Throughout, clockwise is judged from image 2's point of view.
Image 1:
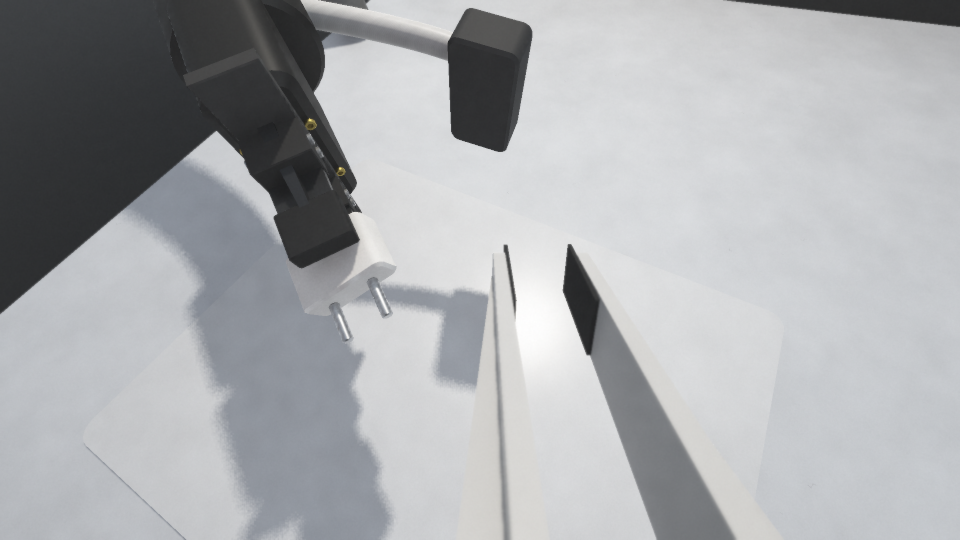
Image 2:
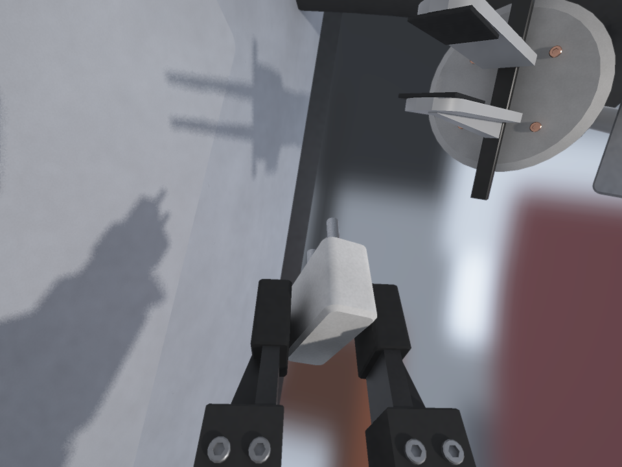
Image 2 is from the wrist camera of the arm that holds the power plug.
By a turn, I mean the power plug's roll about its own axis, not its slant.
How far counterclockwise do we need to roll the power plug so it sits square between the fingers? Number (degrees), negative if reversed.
17.8
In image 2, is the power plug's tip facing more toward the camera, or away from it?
Away
